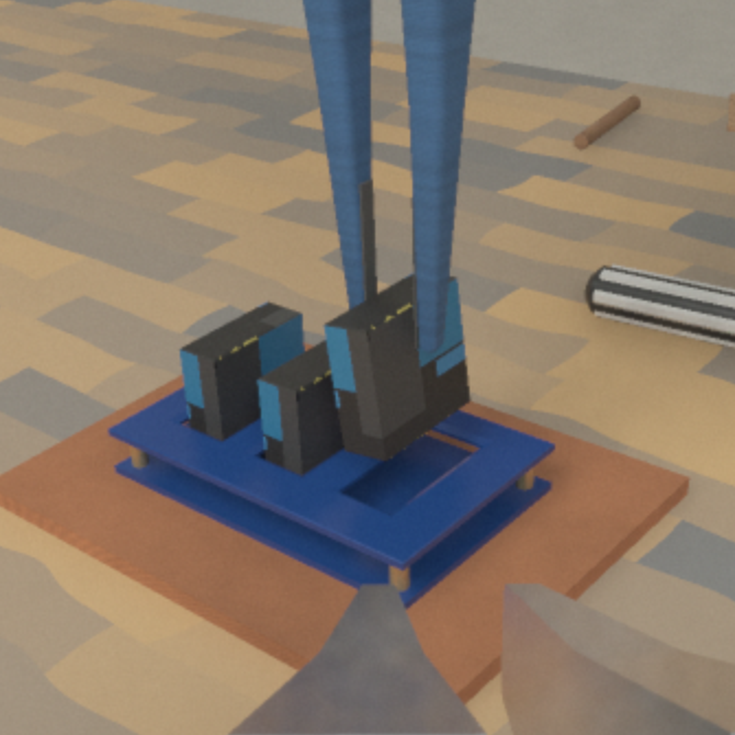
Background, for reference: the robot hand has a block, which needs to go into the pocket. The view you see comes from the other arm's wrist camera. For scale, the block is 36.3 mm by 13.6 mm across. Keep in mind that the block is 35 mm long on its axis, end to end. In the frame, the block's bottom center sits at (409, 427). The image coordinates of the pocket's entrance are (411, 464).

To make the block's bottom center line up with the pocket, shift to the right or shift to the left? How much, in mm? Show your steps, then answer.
Bottom at (409, 427), pocket at (411, 464)
Gap along the axis ≈ 11.3 mm
Pushed straight in, it lands at (409, 463)
Its miss has a component of 2.2 px to the left
Scale that way ≈ 3.76 px/mm
Offset = 2.2 / 3.76 = 0.6 mm
Final answer: 0.6 mm right

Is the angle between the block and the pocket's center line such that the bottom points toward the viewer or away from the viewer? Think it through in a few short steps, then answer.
If it were straight, the block would be seen about 59° from end-on
It's seen about 64° from end-on
Its upper end leans 64 - 59 = 5° away from the viewer, so its bottom points toward the viewer
Final answer: toward

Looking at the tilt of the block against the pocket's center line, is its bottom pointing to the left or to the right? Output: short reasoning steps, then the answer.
Bottom at (409, 427)
30 mm back along its center line: (394, 319)
If it were straight, that would be at (407, 322)
The difference has a component of 13.2 px to the left
At about 4.04 px/mm, that's 13.2 / 4.04 = 3.3 mm
Its upper end leans asin(3.3 / 30) = 6° that way, so its bottom points to the right
Final answer: right

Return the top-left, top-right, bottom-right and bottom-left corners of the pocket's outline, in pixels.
(337, 487), (430, 422), (482, 442), (391, 510)

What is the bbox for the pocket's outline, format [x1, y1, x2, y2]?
[337, 422, 482, 510]

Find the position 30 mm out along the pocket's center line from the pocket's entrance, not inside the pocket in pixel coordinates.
(410, 364)

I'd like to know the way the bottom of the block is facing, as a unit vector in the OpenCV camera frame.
[0.16, 0.84, 0.51]

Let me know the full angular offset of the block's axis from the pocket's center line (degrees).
8
